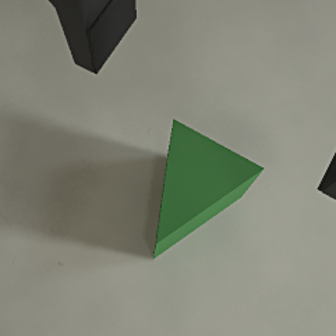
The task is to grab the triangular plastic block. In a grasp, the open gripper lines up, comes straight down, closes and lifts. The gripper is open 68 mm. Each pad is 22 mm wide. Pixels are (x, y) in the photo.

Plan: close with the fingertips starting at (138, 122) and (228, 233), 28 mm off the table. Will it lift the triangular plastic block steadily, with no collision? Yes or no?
Yes
